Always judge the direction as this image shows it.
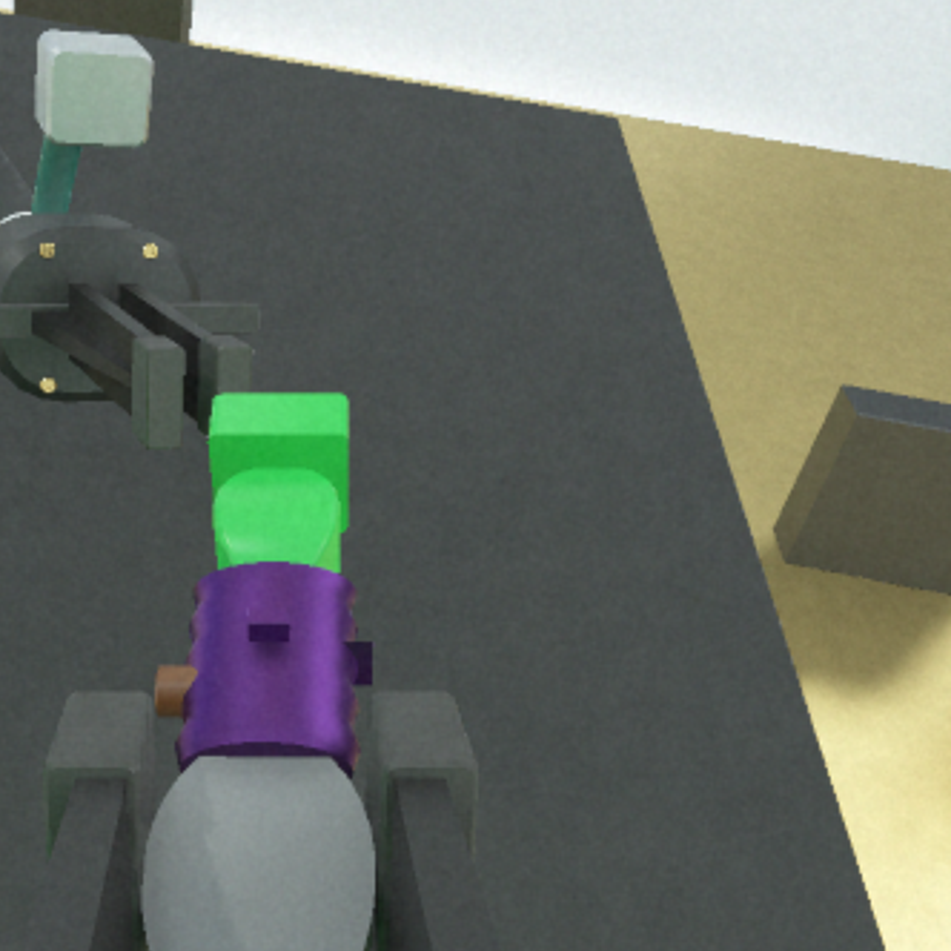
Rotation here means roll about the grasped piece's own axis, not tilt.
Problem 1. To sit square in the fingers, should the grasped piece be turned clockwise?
Yes
